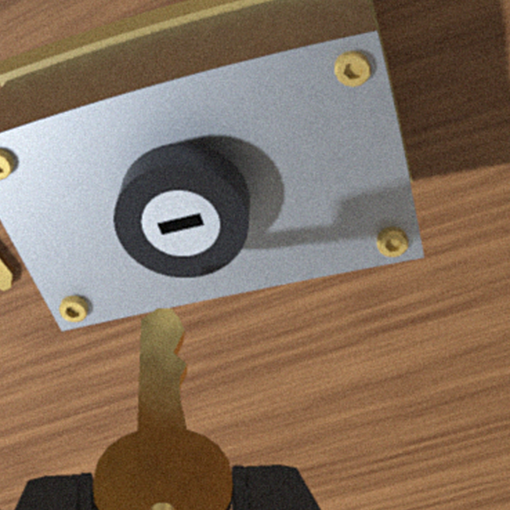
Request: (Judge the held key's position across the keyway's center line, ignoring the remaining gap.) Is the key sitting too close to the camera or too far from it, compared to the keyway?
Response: Too far
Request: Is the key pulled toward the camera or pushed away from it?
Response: pushed
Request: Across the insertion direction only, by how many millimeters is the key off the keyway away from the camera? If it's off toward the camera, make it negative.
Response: +13.3 mm
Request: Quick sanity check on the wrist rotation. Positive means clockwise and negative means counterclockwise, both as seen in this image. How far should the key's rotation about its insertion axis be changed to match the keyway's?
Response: -18.3°
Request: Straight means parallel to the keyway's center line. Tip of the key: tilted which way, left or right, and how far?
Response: 6.1° to the left
